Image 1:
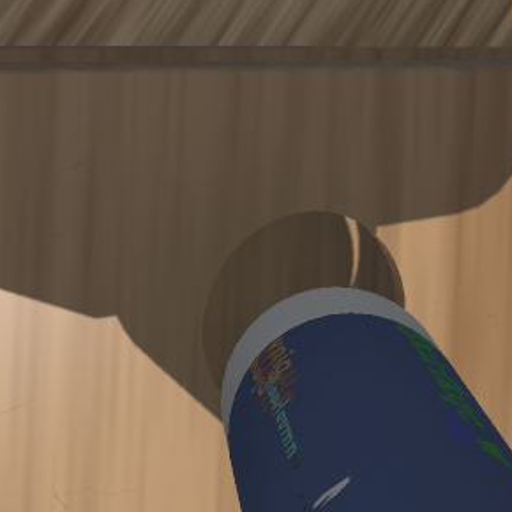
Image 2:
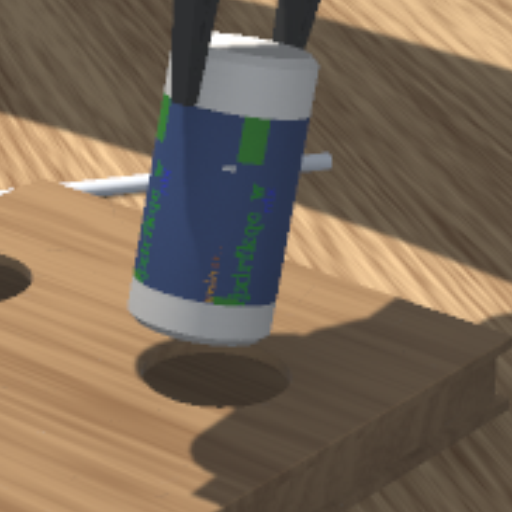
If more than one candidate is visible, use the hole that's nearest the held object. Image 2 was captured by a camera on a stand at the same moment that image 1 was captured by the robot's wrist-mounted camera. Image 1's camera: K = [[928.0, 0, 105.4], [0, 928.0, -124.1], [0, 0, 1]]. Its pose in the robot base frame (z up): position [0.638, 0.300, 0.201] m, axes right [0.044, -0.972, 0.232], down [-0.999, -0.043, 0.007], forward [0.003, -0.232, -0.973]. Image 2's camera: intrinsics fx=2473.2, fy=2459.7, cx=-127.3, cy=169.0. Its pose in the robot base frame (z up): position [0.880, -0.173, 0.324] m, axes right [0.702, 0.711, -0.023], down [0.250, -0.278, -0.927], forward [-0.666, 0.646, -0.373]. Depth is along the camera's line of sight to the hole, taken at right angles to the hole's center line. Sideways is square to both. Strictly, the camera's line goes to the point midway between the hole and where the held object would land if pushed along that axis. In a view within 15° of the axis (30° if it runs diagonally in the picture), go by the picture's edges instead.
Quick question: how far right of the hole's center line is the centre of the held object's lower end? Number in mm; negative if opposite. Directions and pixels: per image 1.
-4.3

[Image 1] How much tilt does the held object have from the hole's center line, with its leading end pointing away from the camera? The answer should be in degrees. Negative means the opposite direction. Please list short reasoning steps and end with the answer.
If it were straight, the held object would be seen about 39° from end-on
It's seen about 31° from end-on
Its tail end leans 39 - 31 = 8° towards the camera, so its leading end points away from the camera
Answer: 8

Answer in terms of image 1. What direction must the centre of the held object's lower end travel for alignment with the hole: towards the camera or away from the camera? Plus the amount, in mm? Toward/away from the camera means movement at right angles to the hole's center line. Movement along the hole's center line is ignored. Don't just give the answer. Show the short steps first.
Image 1: leading end at (333, 394), hole at (306, 321)
Image 2: leading end at (197, 326), hole at (215, 373)
Let g be the gap along the axis, d the offset away from image 1's camera, and s the offset to the right in image 1
s ≈ -4.3 mm
In image 1 it looks 8.9 mm out along the axis: 0.58 g + 0.81 d + 0.02 s = 8.9
In image 2 it looks 10.5 mm out along the axis: 0.89 g - 0.05 d - 0.44 s = 10.5
Solving: g = 9.9 mm, d = 4.0 mm
Answer: towards, 4.0 mm
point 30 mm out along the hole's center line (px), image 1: (414, 436)
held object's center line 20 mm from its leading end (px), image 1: (372, 485)
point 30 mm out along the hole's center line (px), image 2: (219, 253)
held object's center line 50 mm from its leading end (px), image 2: (234, 114)
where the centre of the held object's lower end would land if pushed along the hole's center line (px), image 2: (196, 365)
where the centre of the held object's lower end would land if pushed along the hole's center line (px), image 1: (303, 359)
